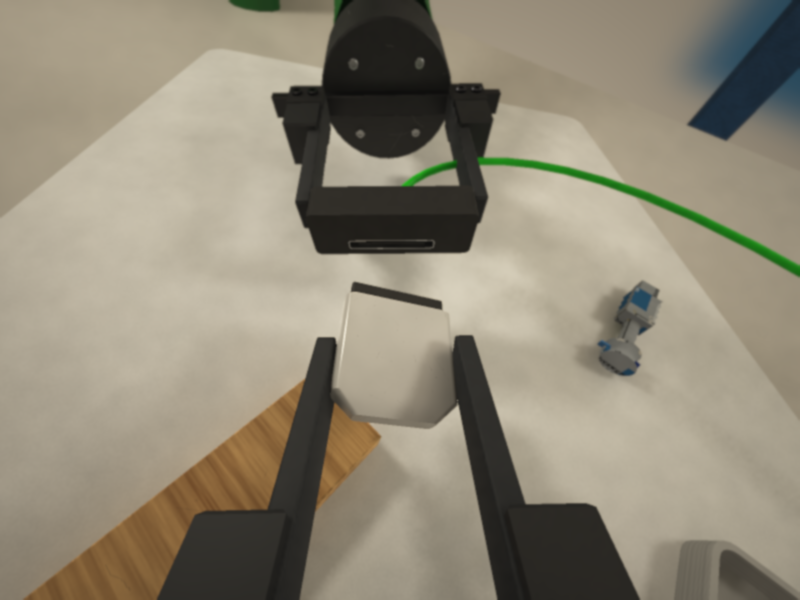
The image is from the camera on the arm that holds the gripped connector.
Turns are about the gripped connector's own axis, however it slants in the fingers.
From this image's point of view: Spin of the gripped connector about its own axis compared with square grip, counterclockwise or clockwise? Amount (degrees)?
18.0° clockwise
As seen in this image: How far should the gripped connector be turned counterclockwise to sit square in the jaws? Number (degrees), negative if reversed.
18.0
